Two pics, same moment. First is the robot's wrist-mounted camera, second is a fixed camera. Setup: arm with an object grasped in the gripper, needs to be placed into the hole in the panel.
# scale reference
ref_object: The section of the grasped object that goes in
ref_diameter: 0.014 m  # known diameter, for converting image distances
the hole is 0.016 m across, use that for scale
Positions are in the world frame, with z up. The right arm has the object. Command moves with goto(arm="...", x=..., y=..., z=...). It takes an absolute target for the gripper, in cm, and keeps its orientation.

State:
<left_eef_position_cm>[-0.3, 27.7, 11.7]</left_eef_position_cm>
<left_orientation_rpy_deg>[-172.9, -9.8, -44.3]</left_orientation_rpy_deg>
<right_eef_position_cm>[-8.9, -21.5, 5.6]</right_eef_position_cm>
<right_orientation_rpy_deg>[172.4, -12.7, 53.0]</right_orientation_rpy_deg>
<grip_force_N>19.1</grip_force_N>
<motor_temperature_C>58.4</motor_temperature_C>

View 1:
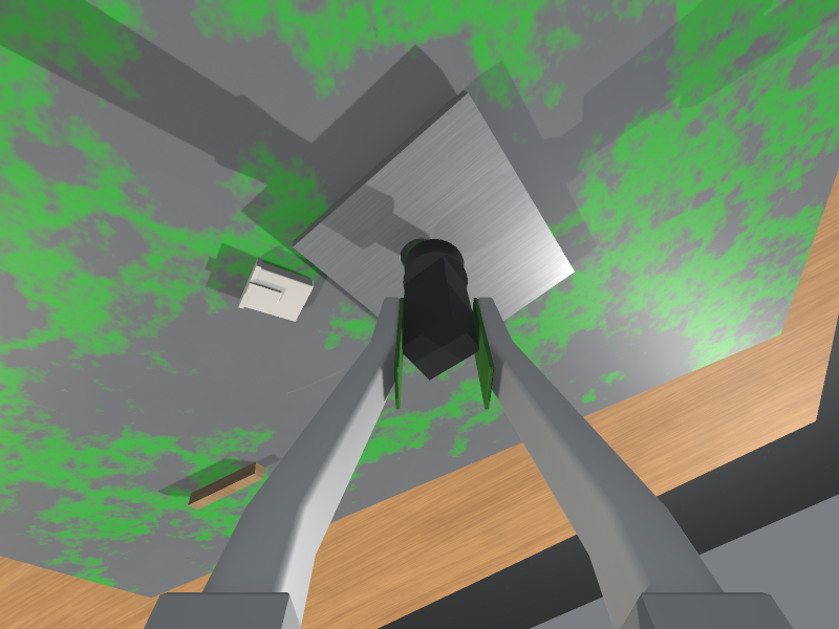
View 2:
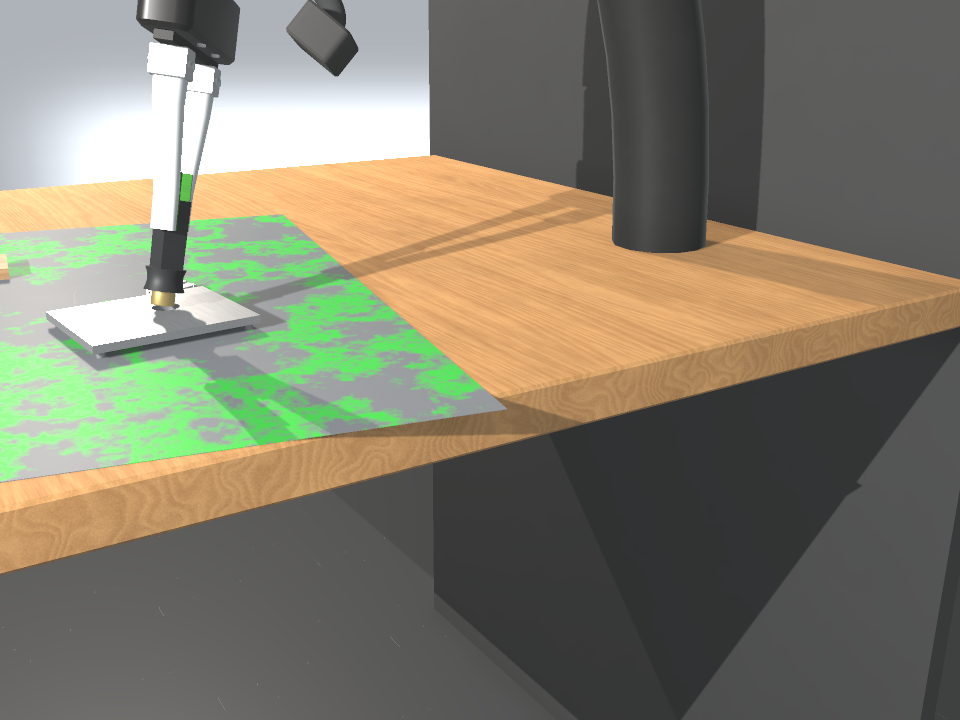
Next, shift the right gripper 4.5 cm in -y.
goto(arm="right", x=-8.9, y=-26.0, z=5.6)
